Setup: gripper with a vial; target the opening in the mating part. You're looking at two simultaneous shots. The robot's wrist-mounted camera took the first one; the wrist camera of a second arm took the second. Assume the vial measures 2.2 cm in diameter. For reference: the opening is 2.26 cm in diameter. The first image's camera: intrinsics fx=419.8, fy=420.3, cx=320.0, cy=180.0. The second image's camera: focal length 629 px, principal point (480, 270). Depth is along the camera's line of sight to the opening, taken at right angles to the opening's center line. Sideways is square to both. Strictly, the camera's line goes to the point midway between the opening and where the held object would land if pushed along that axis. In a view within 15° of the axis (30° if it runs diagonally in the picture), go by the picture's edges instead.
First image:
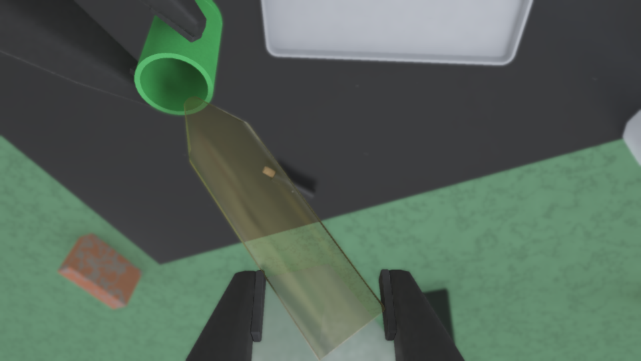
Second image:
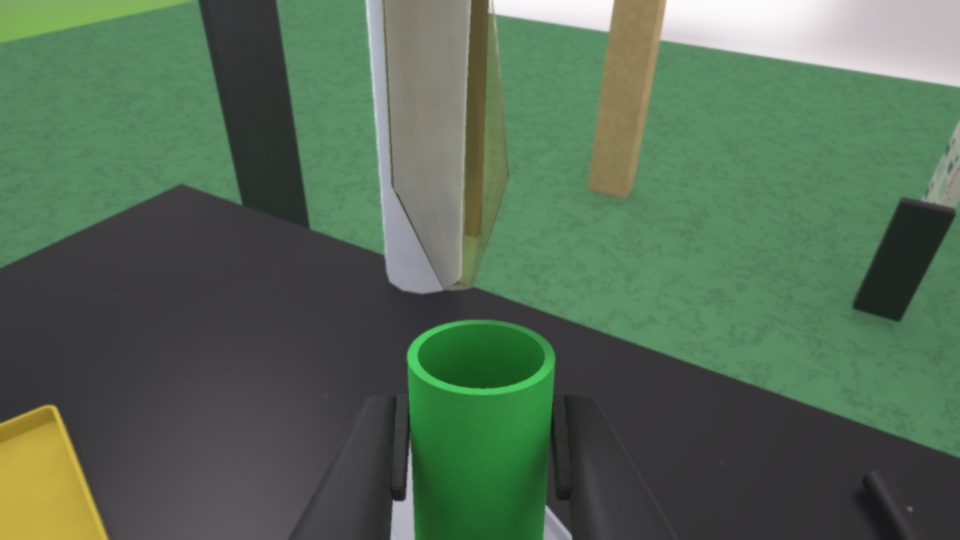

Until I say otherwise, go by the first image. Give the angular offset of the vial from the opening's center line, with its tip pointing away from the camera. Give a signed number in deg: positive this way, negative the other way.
-1
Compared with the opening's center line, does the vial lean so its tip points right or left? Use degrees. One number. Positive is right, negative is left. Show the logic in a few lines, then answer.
Tip at (191, 102)
50 mm back along its center line: (273, 219)
If it were straight, that would be at (168, 227)
The difference has a component of 104.0 px right
At about 3.69 px/mm, that's 104.0 / 3.69 = 28.2 mm
Its tail end leans asin(28.2 / 50) = 34° that way, so its tip points left
Answer: -34
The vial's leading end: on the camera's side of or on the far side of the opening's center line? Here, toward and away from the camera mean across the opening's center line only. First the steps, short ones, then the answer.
The first image: tip at (191, 102), opening at (174, 86)
The second image: tip at (458, 287), opening at (481, 353)
Let g be the gap along the axis, d the offset away from the first image's camera, and s the offset to the right in the first image
s ≈ 6.4 mm
In the first image it looks 3.7 mm out along the axis: 0.62 g + 0.78 d - 0.03 s = 3.7
In the second image it looks 11.7 mm out along the axis: 0.87 g + 0.09 d + 0.49 s = 11.7
Solving: g = 10.2 mm, d = -3.1 mm
Answer: camera's side
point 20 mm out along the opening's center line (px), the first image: (165, 124)
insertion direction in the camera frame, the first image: [-0.08, -0.76, 0.65]
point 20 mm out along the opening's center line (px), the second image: (482, 247)
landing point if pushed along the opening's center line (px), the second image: (458, 337)
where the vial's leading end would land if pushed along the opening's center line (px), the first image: (195, 83)
